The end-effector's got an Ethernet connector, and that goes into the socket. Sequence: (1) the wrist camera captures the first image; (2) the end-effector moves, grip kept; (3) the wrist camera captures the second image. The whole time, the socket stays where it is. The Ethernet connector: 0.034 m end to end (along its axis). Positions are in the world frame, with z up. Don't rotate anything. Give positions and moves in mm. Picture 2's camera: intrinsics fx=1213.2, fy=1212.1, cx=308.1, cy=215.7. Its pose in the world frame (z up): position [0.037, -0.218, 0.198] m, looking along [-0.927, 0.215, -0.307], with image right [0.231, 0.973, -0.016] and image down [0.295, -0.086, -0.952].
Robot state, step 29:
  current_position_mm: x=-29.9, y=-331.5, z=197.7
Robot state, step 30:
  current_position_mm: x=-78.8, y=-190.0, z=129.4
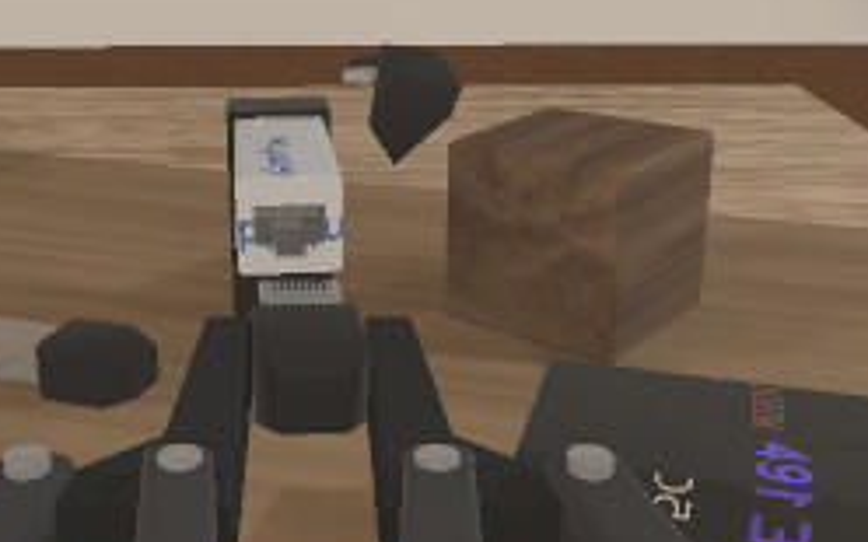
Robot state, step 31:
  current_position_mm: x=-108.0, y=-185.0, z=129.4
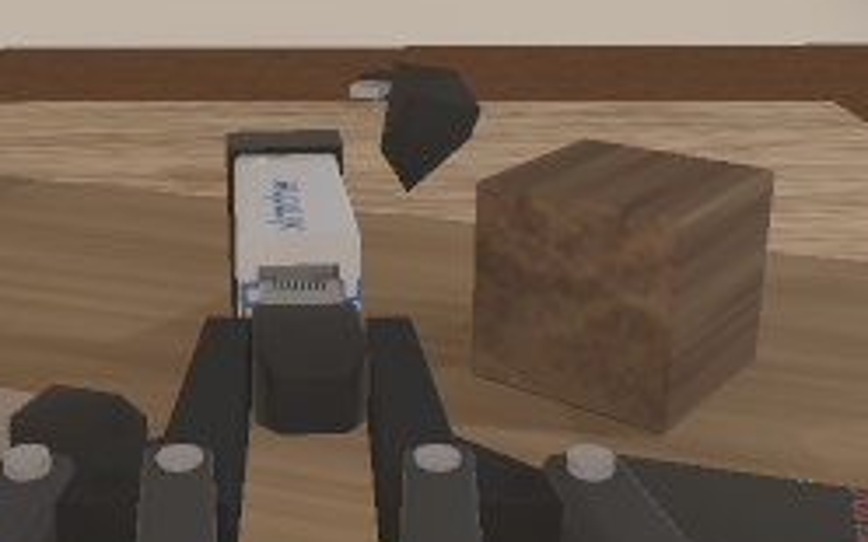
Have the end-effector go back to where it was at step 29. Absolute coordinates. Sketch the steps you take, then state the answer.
Now at x=-108.0, y=-185.0, z=129.4
Move by x=78.1, y=-146.5, z=68.3
x: -108.0 + 78.1 = -29.9
y: -185.0 - 146.5 = -331.5
z: 129.4 + 68.3 = 197.7
So: x=-29.9, y=-331.5, z=197.7

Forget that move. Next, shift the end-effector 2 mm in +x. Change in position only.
x=2.0, y=0.0, z=0.0
